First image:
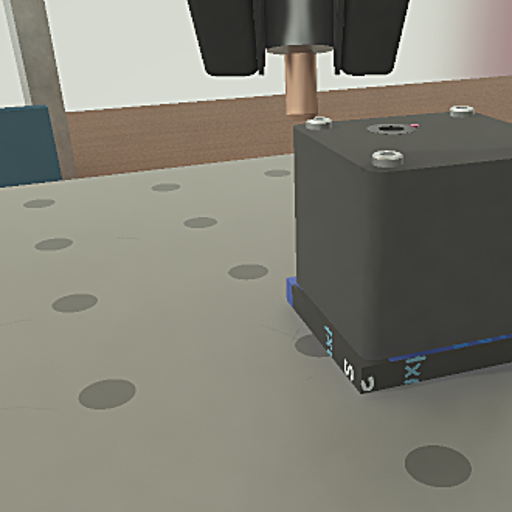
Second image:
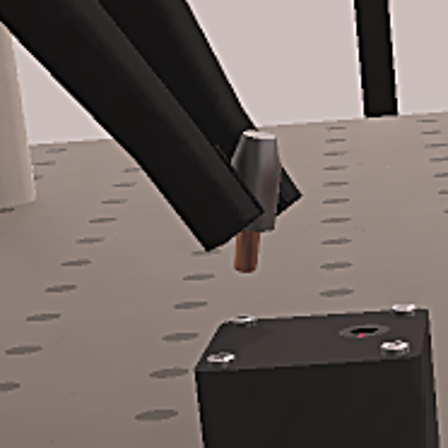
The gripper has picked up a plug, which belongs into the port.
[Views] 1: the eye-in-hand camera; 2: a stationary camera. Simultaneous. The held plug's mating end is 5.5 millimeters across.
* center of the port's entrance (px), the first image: (391, 128)
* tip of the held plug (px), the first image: (302, 119)
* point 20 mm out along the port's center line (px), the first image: (396, 31)
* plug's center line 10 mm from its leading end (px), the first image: (300, 56)
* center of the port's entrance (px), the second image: (363, 331)
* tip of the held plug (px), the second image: (244, 270)
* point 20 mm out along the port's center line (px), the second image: (355, 241)
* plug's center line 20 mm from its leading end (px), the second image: (253, 186)
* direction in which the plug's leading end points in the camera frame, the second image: [-0.15, 0.92, 0.37]
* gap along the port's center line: 9.2 mm
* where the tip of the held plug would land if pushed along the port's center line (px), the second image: (248, 309)
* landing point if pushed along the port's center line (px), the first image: (303, 173)

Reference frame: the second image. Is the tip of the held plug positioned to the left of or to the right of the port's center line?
left

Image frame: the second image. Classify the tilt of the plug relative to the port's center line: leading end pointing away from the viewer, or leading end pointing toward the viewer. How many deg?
5° away

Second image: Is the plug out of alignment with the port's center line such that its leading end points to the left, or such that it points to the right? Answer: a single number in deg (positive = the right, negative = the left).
-12

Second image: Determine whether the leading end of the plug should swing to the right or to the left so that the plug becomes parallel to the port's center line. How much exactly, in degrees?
12° right

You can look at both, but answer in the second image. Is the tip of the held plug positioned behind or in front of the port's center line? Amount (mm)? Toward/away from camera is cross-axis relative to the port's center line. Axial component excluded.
35.0 mm behind

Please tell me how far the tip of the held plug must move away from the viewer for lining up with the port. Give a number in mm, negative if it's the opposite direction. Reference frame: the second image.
-35.0
